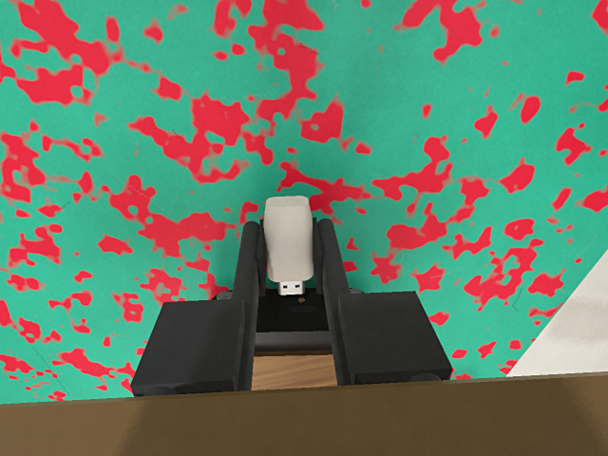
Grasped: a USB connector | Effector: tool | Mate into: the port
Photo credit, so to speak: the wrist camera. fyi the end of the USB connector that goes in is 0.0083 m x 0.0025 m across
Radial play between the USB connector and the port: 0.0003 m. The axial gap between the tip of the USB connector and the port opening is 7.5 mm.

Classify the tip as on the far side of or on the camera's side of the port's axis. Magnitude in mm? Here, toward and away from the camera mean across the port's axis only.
camera's side, 0.6 mm
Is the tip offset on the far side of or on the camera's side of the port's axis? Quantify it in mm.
camera's side, 0.6 mm
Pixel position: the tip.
(291, 292)
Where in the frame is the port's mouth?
(301, 309)
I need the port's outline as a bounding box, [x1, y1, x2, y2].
[287, 305, 315, 312]
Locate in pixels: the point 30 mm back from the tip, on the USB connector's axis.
(287, 205)
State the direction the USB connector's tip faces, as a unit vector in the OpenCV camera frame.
[0.02, 0.87, 0.50]
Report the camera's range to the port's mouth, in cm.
12.5 cm
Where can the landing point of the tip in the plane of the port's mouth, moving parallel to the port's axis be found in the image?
(292, 310)
